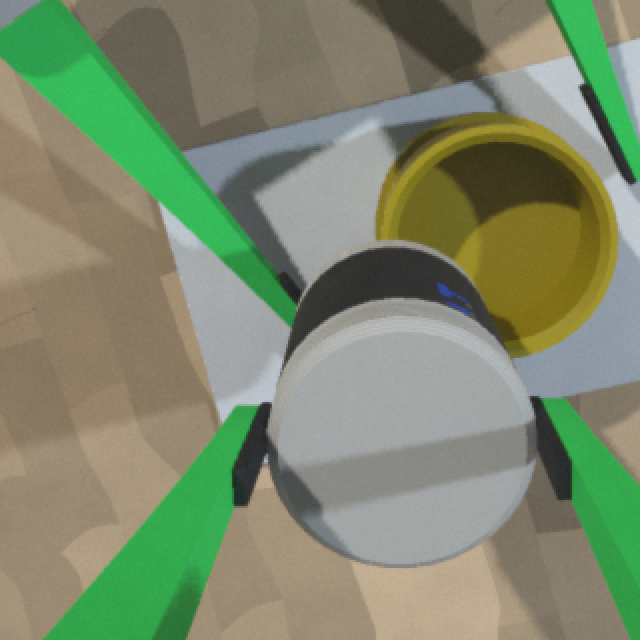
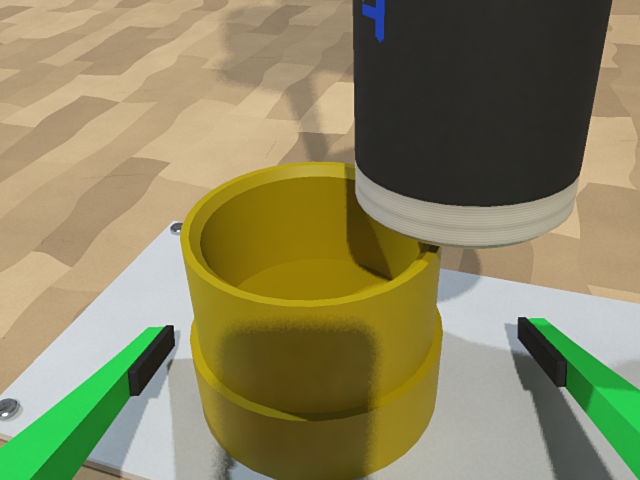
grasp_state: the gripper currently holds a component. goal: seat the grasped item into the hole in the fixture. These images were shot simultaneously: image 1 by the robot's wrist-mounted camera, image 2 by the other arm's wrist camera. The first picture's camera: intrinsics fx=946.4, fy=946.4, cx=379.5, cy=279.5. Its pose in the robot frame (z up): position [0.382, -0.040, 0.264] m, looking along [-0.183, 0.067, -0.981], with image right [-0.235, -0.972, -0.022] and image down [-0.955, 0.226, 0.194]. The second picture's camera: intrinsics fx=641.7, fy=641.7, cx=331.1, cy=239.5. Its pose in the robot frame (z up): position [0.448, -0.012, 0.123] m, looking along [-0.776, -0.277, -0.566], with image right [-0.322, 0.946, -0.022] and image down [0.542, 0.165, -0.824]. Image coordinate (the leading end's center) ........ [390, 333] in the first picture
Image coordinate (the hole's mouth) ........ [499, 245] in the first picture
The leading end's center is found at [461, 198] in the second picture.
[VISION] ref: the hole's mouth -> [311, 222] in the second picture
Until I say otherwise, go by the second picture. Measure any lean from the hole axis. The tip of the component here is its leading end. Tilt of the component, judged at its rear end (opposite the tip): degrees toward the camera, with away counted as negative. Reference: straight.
-3°

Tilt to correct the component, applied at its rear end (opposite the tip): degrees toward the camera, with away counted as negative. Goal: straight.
3°

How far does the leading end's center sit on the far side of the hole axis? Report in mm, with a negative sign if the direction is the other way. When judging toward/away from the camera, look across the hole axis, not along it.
6.5
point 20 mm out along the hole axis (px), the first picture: [509, 260]
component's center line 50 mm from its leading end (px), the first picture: [399, 415]
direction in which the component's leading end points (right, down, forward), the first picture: [-0.02, -0.24, 0.97]
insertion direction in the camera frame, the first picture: [0.02, -0.19, 0.98]
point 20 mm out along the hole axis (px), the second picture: [307, 133]
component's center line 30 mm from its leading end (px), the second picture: [473, 54]
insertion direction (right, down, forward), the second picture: [0.02, 0.82, 0.57]
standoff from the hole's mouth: 2.9 mm
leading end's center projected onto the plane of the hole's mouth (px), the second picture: [460, 209]
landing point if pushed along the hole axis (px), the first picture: [390, 330]
